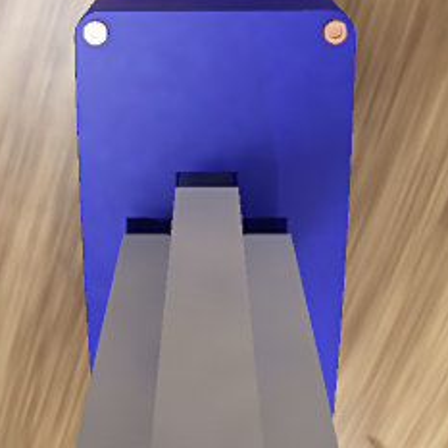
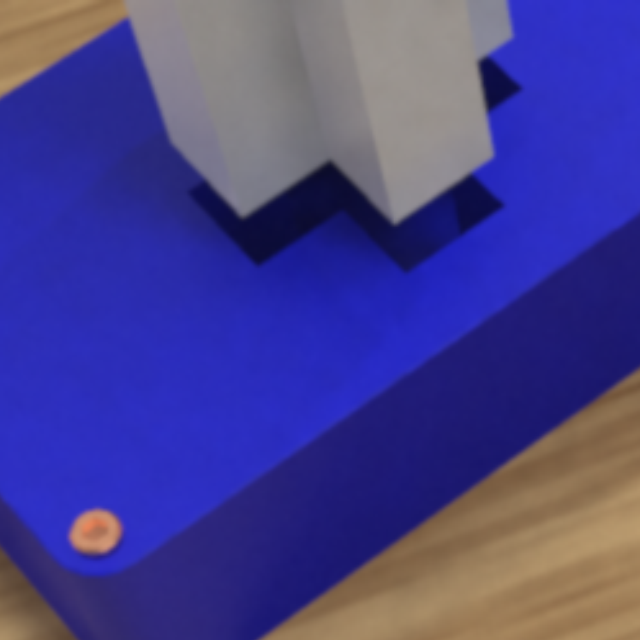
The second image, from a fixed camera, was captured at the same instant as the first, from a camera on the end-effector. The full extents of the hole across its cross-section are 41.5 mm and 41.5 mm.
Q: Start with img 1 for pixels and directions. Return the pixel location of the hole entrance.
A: (206, 244)
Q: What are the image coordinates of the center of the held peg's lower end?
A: (206, 259)
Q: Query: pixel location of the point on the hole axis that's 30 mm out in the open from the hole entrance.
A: (207, 302)
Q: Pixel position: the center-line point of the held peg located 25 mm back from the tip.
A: (206, 310)
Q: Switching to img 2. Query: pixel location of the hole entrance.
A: (356, 140)
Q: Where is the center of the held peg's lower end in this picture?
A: (344, 95)
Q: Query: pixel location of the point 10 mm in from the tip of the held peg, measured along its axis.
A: (331, 42)
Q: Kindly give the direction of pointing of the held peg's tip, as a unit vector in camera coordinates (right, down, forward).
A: [0.05, 0.48, 0.87]
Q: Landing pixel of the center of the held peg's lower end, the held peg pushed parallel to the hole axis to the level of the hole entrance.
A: (355, 140)
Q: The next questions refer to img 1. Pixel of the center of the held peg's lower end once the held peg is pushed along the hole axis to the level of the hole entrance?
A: (206, 244)
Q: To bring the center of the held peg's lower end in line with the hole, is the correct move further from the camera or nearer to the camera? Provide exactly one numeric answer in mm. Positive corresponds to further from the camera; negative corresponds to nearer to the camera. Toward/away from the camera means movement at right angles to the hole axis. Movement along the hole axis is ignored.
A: 0.0
